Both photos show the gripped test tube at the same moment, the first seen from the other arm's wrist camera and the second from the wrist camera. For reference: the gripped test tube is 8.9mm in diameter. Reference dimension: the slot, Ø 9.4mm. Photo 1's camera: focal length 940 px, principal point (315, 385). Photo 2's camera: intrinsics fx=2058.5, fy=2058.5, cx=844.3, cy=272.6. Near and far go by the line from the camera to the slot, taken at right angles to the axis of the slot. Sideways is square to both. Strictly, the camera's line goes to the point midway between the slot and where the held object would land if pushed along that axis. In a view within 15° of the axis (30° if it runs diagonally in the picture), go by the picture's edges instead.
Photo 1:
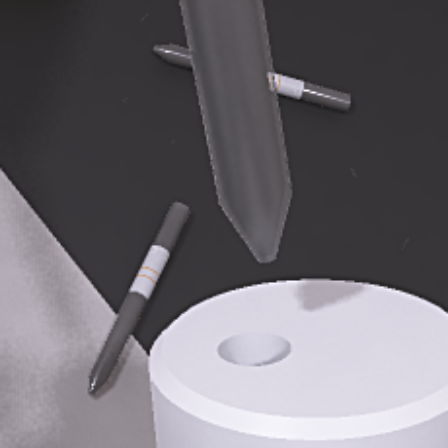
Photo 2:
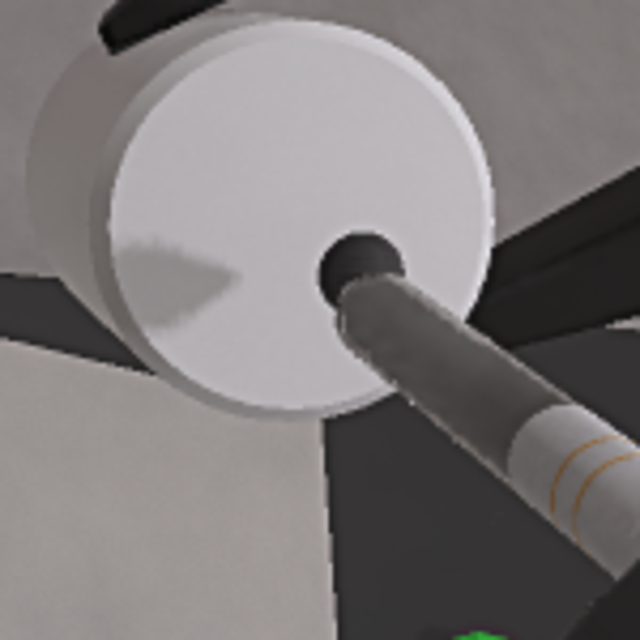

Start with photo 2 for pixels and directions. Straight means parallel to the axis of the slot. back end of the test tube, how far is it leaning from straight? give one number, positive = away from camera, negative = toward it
+7°

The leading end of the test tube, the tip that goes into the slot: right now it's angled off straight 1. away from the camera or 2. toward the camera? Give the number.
2

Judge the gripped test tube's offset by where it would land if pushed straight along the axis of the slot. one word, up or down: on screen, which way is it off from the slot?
down

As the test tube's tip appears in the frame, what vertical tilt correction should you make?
Tip tilted down

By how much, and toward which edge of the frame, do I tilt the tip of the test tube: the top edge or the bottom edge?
4° toward the bottom edge

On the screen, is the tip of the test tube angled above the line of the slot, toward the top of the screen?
Yes

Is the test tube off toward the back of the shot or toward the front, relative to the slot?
Toward the front
